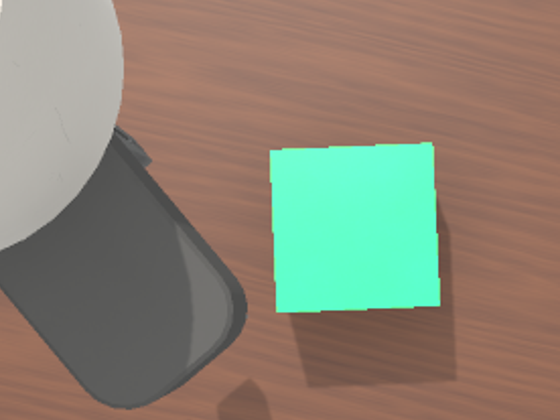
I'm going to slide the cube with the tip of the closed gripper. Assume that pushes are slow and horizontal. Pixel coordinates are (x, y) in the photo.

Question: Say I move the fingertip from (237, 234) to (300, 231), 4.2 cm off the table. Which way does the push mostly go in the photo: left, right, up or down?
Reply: right

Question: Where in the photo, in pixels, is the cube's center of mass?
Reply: (355, 232)

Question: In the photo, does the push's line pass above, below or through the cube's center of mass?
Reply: Through it

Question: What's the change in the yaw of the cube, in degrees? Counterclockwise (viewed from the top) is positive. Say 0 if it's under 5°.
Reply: 0
